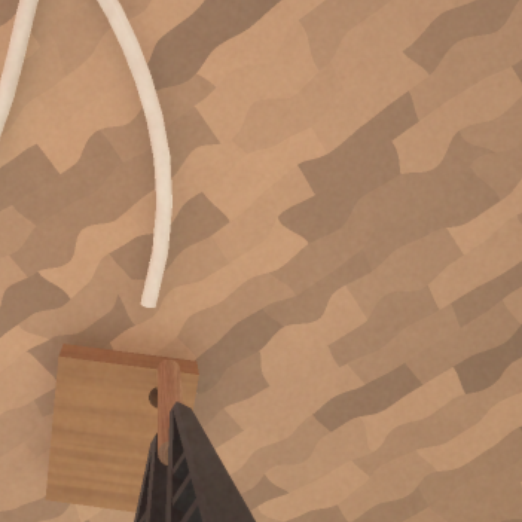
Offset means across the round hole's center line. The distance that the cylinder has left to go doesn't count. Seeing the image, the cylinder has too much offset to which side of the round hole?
The right

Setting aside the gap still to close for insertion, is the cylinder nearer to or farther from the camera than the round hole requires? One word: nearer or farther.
nearer

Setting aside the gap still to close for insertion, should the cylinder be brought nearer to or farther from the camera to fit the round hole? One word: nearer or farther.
farther

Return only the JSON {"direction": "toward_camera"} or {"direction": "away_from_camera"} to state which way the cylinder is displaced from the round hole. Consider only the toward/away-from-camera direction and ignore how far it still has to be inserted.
{"direction": "toward_camera"}
